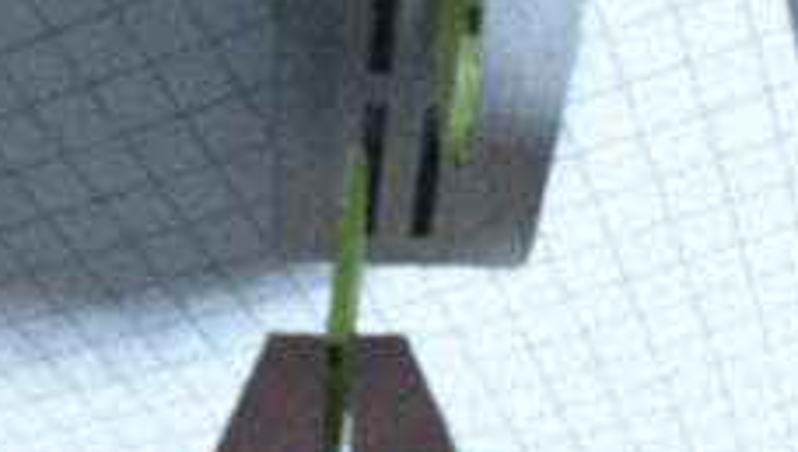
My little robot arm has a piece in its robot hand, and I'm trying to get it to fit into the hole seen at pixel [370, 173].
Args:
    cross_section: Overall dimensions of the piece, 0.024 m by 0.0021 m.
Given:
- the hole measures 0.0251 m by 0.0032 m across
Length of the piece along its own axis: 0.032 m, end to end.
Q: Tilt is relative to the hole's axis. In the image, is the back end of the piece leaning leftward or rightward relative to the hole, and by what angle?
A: Leftward, 5°
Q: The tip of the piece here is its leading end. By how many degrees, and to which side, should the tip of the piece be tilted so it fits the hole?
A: 5° to the left
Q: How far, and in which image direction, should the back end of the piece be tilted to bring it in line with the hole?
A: 5° to the right
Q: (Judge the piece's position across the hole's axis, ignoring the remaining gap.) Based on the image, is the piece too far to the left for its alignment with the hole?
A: Yes
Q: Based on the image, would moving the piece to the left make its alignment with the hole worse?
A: Yes
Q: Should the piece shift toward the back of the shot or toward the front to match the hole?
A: Toward the back
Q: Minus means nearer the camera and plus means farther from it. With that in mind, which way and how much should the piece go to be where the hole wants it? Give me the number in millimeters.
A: +3.7 mm
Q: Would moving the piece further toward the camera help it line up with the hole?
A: No
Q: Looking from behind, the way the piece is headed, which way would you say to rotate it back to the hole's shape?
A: Clockwise.
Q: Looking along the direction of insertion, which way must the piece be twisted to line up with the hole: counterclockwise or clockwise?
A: clockwise
